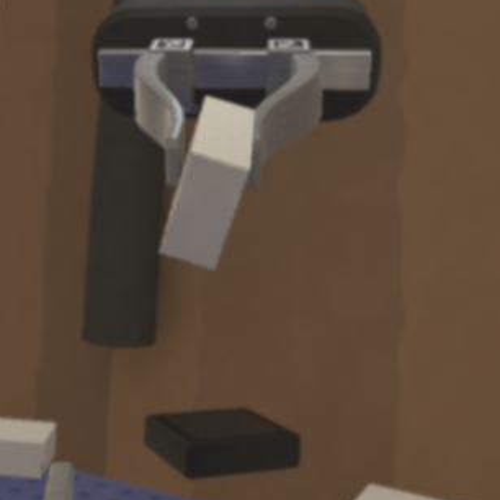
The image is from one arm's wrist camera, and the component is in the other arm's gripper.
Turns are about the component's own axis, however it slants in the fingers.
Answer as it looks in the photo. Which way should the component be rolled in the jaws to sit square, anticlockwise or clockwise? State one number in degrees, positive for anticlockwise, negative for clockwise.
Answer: +17
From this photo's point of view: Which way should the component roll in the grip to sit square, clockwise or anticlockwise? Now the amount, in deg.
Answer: 17° anticlockwise
